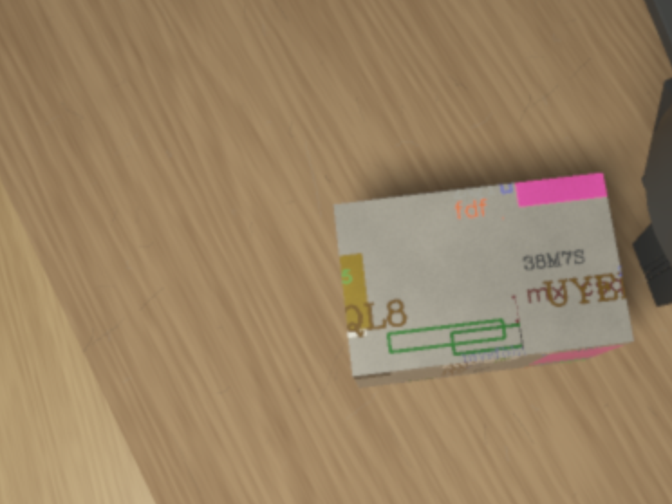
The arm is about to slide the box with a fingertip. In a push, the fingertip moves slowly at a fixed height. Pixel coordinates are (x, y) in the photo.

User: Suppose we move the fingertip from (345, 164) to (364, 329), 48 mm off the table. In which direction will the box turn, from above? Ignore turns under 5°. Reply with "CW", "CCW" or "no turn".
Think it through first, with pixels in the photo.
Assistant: In the photo, it goes mostly down.
The center of mass is at (471, 289). Projected to the push's height, it's at (474, 284).
The push's line passes left of the center of mass.
Pushing down, left of the center of mass, turns it counterclockwise.
Answer: CCW
